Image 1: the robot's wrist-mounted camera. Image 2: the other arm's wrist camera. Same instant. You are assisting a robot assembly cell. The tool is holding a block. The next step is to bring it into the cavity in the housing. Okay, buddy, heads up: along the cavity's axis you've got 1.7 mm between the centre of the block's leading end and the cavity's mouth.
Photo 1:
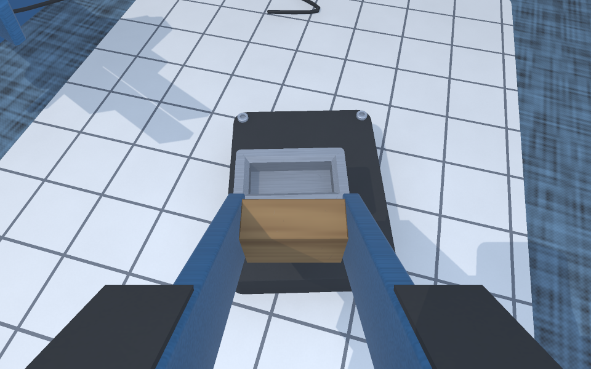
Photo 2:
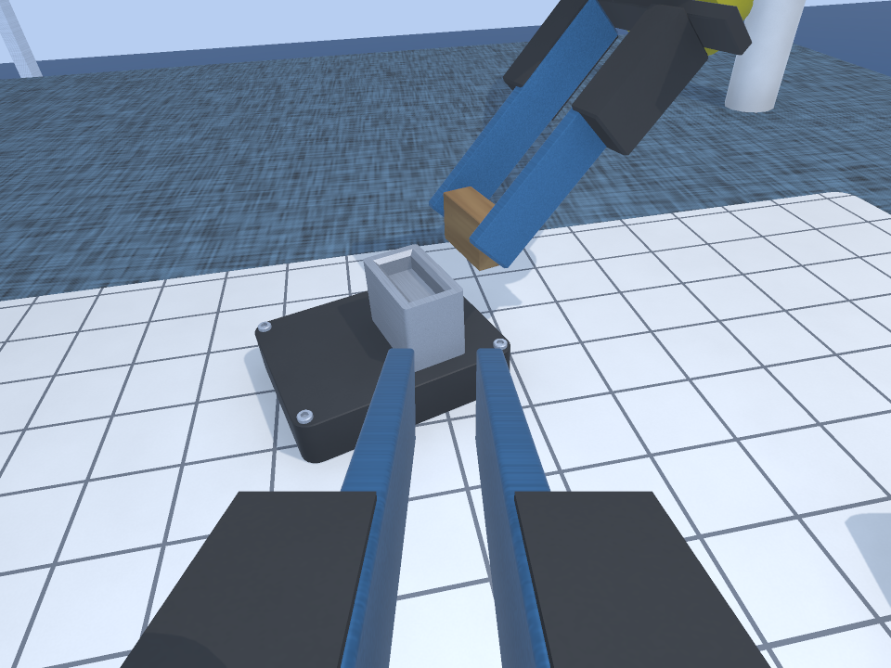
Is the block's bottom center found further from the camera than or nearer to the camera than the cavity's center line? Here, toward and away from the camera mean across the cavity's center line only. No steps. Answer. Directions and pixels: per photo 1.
nearer
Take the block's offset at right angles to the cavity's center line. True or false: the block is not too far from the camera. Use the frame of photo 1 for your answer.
True
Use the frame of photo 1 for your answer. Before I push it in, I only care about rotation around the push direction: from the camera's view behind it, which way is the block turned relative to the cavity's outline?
Clockwise
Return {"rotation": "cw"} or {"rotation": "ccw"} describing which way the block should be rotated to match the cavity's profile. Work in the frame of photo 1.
{"rotation": "ccw"}
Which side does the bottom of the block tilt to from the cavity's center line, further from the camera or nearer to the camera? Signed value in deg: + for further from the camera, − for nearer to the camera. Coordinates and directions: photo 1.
+1
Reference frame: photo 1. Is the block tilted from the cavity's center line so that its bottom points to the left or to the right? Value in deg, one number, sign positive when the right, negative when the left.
+1
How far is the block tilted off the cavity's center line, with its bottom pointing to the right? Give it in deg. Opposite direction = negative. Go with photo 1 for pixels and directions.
+1
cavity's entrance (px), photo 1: (290, 174)
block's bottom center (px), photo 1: (294, 244)
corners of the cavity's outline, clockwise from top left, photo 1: (249, 160), (331, 158), (334, 189), (247, 191)
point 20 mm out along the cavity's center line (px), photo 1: (290, 145)
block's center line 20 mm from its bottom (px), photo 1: (293, 222)
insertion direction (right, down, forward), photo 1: [0.00, 0.52, 0.85]
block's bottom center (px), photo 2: (474, 250)
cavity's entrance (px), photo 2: (410, 273)
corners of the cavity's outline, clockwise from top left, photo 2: (378, 261), (410, 251), (445, 287), (411, 298)
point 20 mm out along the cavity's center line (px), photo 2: (406, 232)
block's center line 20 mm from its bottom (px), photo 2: (475, 209)
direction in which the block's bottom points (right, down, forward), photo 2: [0.03, 0.79, 0.61]
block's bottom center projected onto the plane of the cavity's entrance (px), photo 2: (475, 253)
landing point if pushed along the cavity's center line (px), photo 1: (294, 246)
